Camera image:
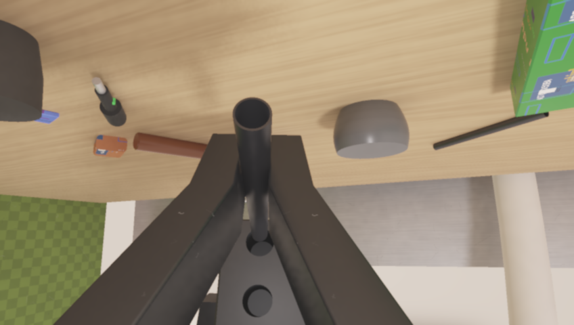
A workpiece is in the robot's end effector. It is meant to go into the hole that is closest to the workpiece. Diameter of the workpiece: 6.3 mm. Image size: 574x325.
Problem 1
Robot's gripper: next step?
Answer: It's lined up and straight, so guide it straight in.
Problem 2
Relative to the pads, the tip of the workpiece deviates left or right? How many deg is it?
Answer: Left, 2 deg
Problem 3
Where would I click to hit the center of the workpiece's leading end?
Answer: (259, 233)
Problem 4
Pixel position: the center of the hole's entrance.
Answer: (259, 241)
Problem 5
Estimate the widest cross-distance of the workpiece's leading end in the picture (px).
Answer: 16 px
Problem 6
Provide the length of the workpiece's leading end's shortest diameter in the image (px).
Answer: 15 px
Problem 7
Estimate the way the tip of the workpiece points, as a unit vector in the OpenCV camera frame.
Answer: [-0.06, 0.41, 0.91]
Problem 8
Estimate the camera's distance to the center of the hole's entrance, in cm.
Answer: 14.6 cm
